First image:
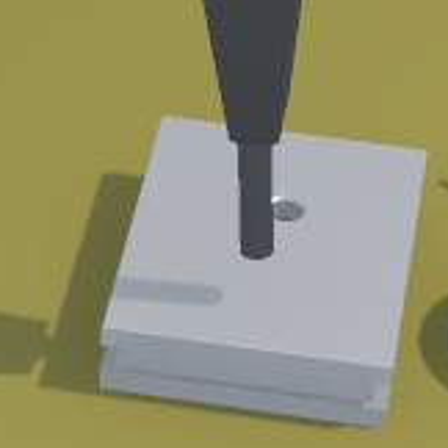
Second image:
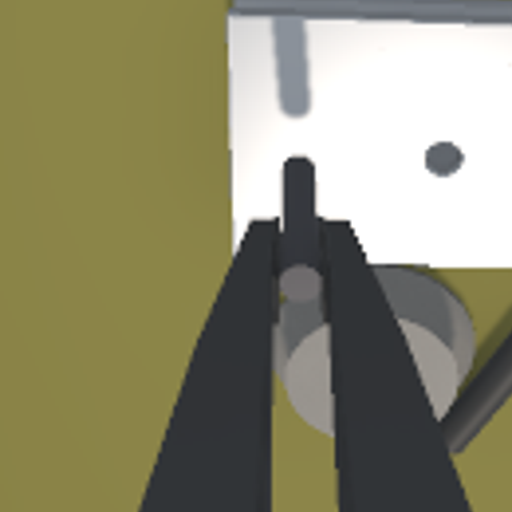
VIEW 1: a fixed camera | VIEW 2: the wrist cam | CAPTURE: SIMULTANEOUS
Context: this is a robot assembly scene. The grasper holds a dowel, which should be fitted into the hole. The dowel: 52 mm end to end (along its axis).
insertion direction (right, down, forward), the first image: [-0.02, 0.72, 0.69]
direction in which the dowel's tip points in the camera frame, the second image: [-0.02, -0.30, 0.95]
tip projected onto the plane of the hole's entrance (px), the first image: [252, 296]
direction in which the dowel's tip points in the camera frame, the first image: [0.05, 0.78, 0.62]
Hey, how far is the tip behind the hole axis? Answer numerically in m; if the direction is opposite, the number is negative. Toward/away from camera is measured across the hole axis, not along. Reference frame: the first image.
-0.0339
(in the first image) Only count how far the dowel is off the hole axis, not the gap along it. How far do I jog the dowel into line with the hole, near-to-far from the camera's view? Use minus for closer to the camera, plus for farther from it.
+33.9 mm
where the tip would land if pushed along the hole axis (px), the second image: [302, 143]
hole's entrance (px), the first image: [285, 208]
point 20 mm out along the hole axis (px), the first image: [291, 140]
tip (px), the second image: [298, 169]
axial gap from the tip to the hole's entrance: 0.0135 m
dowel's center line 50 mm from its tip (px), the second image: [300, 278]
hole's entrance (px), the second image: [443, 159]
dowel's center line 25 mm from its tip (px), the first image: [255, 156]
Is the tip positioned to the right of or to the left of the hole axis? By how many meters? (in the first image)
left, 0.0057 m
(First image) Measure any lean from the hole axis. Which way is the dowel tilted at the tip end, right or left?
Right
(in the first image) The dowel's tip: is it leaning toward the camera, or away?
toward
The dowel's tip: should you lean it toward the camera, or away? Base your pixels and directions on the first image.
away
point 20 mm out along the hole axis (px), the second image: [449, 201]
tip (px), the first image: [256, 250]
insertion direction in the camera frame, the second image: [0.05, -0.39, 0.92]
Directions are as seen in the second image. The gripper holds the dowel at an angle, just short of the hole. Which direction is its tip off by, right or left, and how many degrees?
Left, 4 degrees
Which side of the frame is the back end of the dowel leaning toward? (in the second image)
Right
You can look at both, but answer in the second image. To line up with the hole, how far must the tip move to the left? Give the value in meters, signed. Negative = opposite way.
-0.0341
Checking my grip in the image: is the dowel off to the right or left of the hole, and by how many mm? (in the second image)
Left, 34.1 mm
